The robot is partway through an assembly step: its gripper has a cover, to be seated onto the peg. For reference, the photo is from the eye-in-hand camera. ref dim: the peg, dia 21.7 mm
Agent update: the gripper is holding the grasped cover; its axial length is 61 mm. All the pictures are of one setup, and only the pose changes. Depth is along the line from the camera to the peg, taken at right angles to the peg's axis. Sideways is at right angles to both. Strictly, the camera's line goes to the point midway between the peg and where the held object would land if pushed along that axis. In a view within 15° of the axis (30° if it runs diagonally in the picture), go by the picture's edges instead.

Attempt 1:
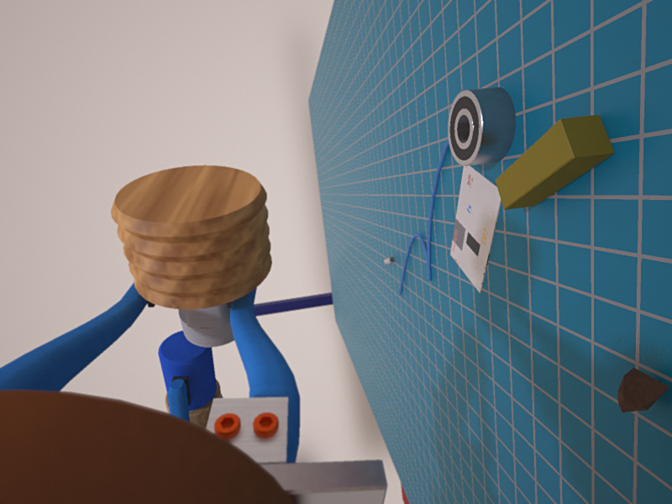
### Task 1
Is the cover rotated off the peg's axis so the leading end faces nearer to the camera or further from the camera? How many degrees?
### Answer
further, 1°
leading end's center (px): (217, 323)
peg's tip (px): (184, 344)

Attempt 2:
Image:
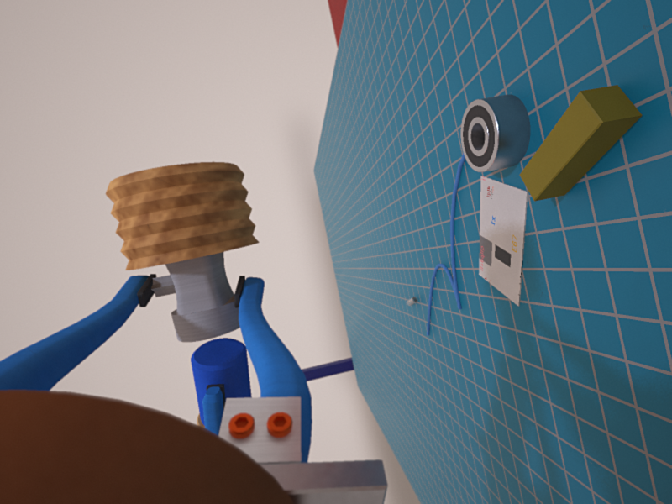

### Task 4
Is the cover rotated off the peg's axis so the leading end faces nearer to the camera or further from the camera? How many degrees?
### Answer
nearer, 17°
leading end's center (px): (213, 329)
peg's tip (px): (218, 351)

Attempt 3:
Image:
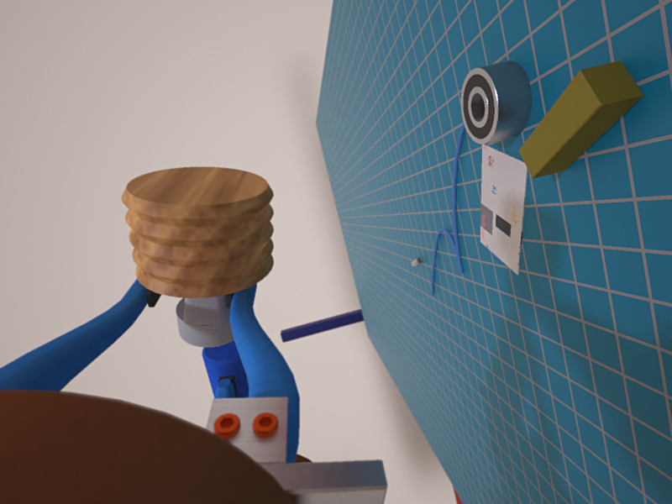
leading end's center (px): (213, 326)
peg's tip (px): (227, 344)

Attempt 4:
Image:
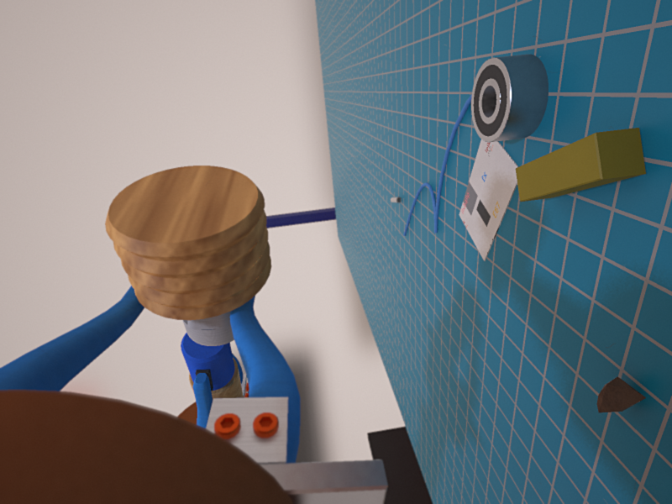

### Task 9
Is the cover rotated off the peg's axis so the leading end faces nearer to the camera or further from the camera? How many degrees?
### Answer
nearer, 6°
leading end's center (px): (219, 320)
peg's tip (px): (204, 340)

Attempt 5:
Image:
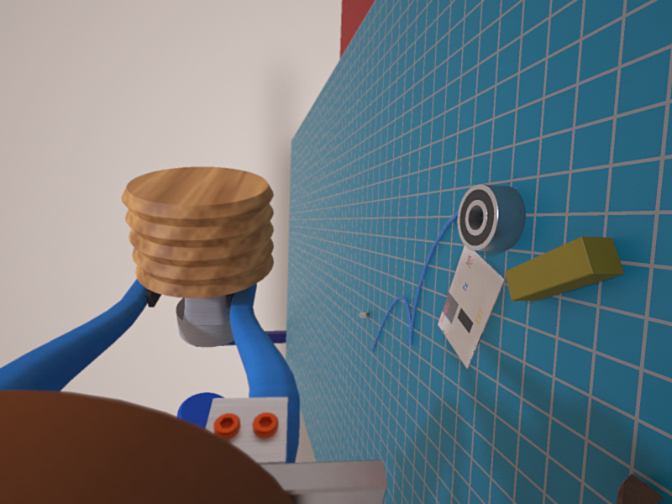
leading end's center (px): (213, 326)
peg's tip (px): (205, 410)

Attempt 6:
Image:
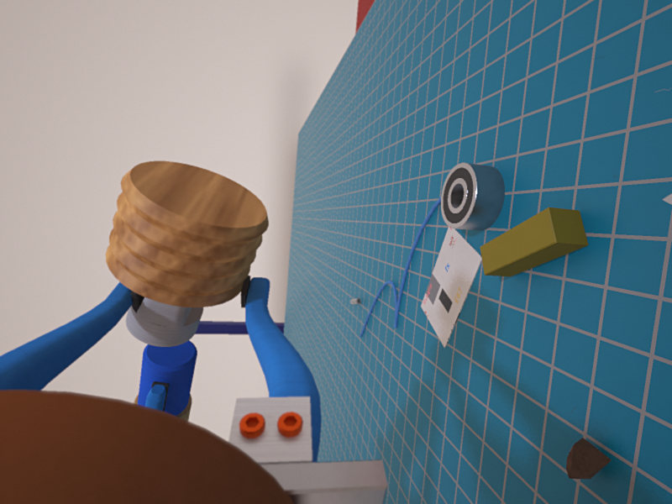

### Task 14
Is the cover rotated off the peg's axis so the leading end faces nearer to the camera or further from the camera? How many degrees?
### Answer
further, 3°
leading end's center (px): (162, 323)
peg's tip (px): (171, 350)

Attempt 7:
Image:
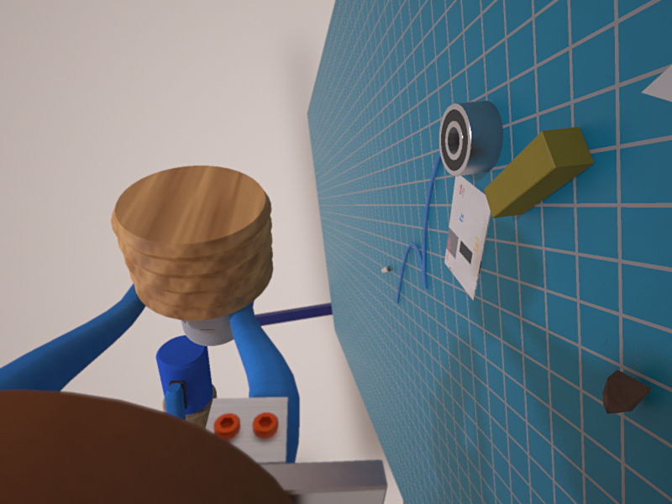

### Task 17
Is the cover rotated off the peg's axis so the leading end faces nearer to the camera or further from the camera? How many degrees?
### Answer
further, 11°
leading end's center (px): (216, 320)
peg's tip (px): (181, 349)

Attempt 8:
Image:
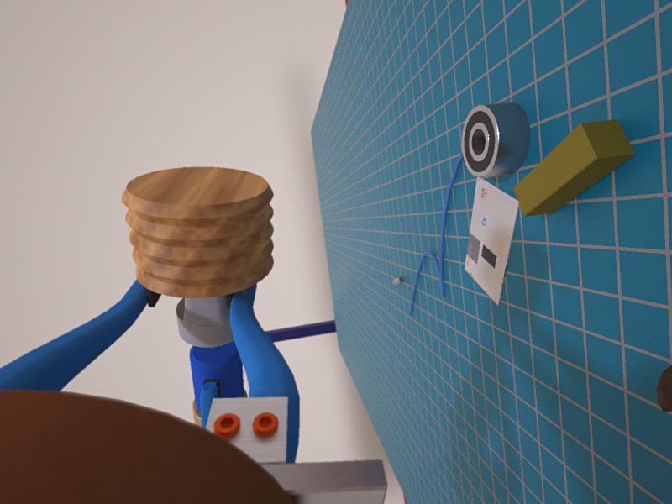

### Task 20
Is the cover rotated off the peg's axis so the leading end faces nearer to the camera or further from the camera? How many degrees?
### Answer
0°
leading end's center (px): (213, 326)
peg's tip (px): (215, 347)
